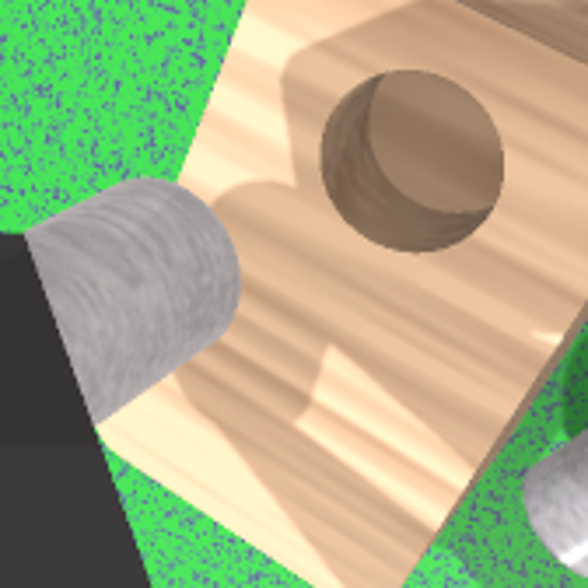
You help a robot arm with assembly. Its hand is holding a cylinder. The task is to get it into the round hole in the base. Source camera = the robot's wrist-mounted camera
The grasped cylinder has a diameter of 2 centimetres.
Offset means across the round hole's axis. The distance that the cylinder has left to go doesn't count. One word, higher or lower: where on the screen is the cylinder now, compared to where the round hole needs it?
lower
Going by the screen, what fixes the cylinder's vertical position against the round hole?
Bring it higher
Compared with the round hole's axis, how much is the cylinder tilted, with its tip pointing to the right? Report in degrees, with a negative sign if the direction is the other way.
3
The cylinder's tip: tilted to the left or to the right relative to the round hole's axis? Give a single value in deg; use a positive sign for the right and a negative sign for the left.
3
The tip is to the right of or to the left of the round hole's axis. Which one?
left
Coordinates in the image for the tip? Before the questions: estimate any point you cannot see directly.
[163, 264]
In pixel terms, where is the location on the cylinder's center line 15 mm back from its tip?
[85, 312]
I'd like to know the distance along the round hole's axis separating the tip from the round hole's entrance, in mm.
30 mm
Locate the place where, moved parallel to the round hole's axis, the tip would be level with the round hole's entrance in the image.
[282, 182]
